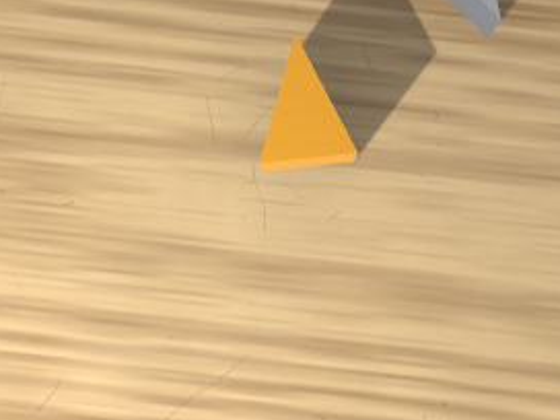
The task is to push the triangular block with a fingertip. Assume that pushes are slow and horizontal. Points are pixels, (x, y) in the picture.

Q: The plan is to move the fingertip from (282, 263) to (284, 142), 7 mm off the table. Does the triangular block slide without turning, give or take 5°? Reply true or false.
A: false
